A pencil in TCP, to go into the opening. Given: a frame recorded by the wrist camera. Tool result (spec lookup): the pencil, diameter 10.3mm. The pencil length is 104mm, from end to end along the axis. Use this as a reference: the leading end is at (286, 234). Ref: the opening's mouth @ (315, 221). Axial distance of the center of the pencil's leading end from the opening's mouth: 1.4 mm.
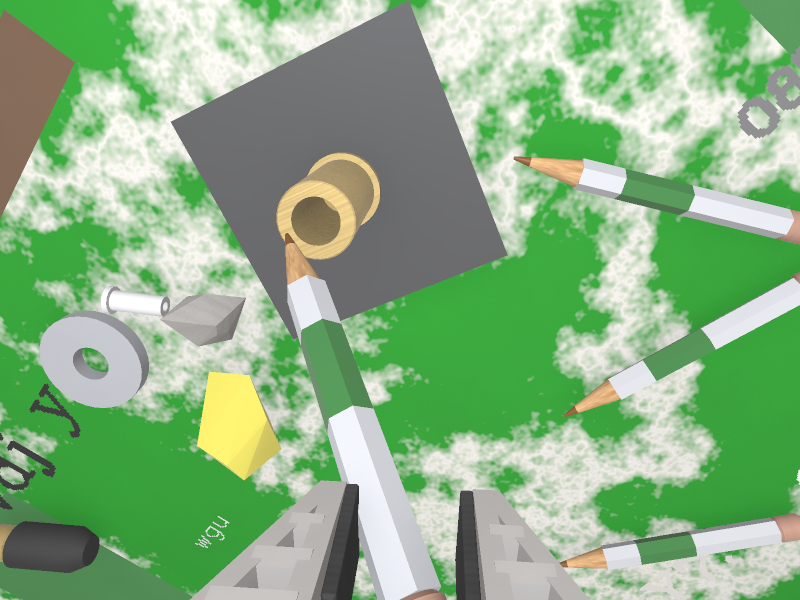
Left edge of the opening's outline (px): (291, 221)
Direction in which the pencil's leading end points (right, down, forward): [-0.35, -0.69, 0.63]
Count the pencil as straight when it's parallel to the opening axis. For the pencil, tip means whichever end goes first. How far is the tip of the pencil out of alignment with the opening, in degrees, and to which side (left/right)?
23 degrees, left
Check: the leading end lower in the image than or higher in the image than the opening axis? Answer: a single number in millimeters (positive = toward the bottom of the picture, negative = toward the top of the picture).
3
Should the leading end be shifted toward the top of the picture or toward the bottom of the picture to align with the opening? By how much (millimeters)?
Up, 3 mm
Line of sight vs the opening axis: 18°
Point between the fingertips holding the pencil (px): (408, 521)
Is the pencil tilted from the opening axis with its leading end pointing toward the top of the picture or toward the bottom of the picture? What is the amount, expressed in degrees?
Up, 24°
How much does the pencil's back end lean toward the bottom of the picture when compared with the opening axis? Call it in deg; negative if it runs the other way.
24
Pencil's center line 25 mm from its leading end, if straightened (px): (257, 263)
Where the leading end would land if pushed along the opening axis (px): (288, 233)
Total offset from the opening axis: 8 mm
